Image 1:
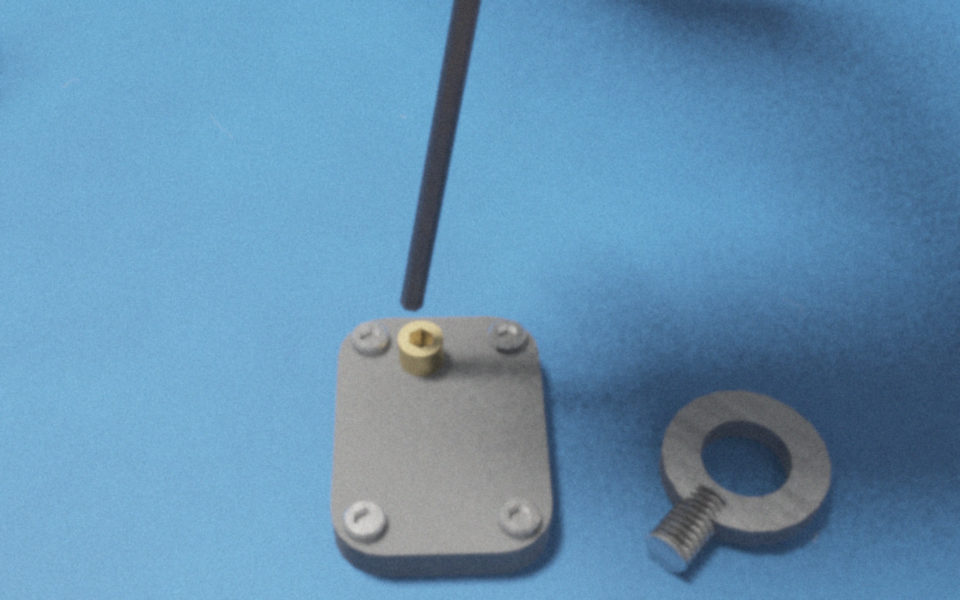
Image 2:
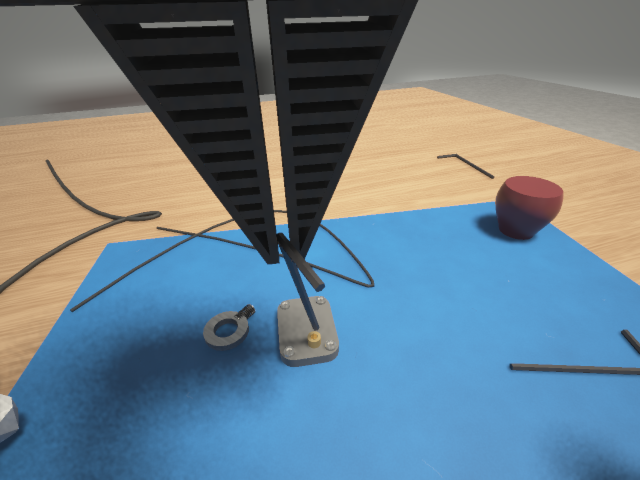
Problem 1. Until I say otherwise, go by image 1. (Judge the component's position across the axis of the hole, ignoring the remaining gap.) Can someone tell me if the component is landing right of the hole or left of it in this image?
It's landing left of it.
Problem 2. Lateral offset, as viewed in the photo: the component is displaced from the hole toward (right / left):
Left
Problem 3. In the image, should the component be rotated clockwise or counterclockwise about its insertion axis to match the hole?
clockwise
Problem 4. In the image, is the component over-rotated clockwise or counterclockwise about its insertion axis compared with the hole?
counterclockwise
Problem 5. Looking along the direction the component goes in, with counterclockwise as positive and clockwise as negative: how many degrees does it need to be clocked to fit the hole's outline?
-22.9°
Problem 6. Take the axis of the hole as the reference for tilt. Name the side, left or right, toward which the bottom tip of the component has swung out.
left
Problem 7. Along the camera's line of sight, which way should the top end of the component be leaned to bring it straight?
Toward the camera
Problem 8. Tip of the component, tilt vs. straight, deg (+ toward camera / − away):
13.0°
